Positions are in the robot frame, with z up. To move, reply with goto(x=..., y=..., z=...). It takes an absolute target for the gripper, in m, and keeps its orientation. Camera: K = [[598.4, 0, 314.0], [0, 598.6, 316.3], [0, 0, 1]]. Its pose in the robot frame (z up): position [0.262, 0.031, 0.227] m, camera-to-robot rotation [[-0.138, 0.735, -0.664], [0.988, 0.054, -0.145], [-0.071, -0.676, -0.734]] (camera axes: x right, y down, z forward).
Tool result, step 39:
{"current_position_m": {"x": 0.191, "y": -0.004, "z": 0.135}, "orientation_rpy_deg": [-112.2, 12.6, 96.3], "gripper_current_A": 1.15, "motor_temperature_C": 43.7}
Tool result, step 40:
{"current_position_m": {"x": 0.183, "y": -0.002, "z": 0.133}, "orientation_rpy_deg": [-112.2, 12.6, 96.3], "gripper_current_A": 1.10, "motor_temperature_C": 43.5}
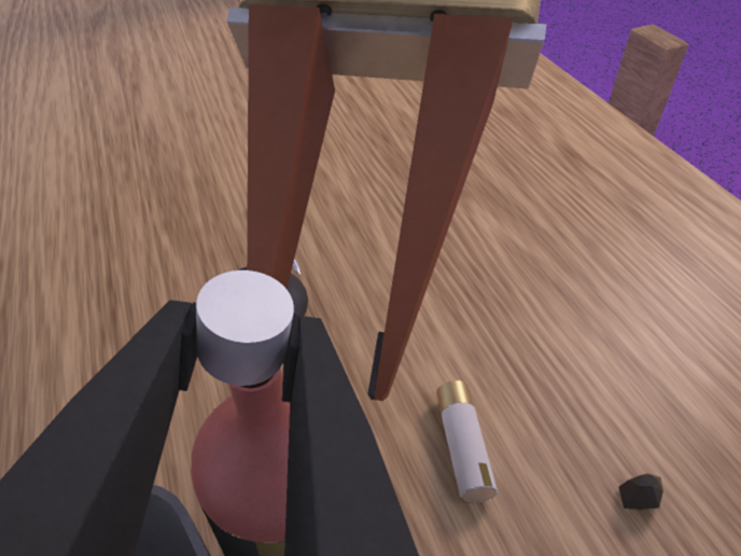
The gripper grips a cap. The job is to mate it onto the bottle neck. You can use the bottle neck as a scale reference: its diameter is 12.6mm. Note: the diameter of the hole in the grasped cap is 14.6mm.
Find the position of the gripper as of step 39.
{"x": 0.191, "y": -0.004, "z": 0.135}

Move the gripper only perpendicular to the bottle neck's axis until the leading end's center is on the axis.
goto(x=0.178, y=-0.002, z=0.133)

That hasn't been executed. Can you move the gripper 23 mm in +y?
goto(x=0.183, y=0.021, z=0.133)
